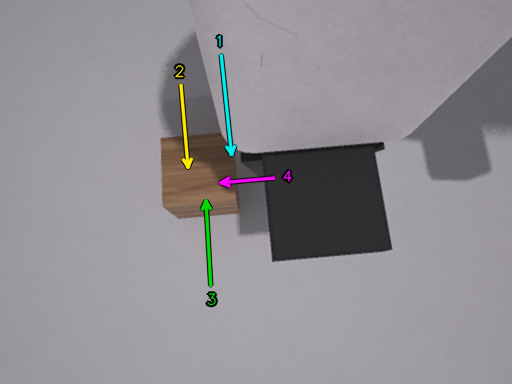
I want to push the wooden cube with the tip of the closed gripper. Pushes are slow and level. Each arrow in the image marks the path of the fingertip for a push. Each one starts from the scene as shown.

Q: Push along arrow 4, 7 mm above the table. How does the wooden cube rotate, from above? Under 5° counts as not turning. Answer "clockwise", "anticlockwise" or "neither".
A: neither

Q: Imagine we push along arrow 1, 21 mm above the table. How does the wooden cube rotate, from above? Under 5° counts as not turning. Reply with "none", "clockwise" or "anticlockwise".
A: clockwise
